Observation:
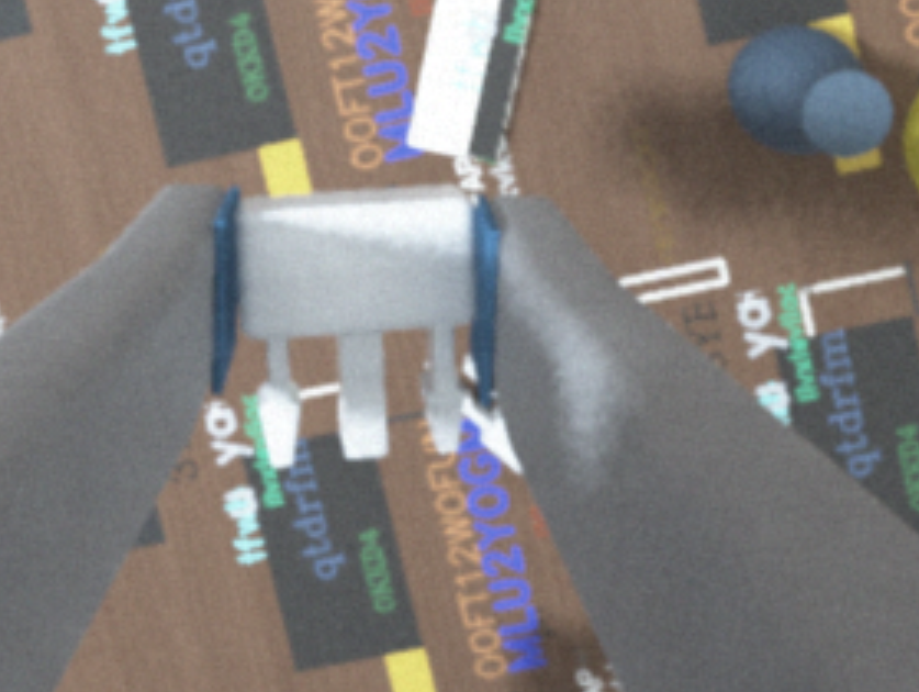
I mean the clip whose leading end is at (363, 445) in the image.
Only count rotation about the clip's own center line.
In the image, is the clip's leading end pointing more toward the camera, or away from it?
Away
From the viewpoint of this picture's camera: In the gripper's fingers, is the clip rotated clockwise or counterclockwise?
Counterclockwise
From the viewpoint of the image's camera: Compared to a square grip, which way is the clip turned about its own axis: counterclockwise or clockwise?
Counterclockwise
